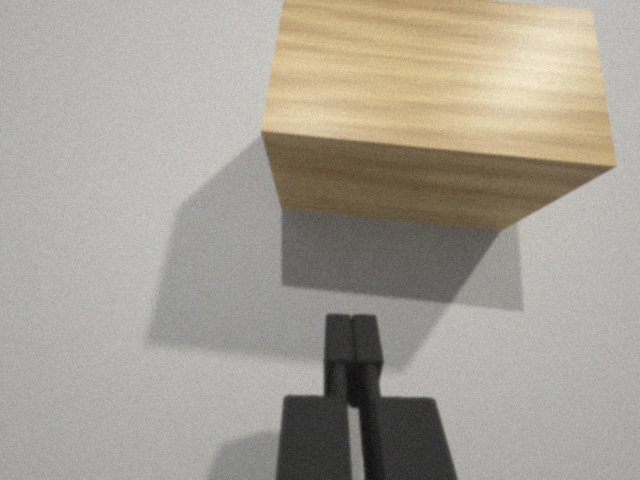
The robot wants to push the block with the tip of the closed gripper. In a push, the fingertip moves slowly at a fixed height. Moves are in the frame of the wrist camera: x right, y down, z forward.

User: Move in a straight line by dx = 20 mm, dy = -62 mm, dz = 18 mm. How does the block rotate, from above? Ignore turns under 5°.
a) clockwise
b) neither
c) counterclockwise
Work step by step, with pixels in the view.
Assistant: The push goes from (348, 339) to (401, 149).
In the view, it goes mostly up.
The center of mass is at (410, 125). Projected to the push's height, it's at (414, 116).
The push's line passes through the center of mass.
Pushing up, through the center of mass, slides it with almost no turn.
Answer: b
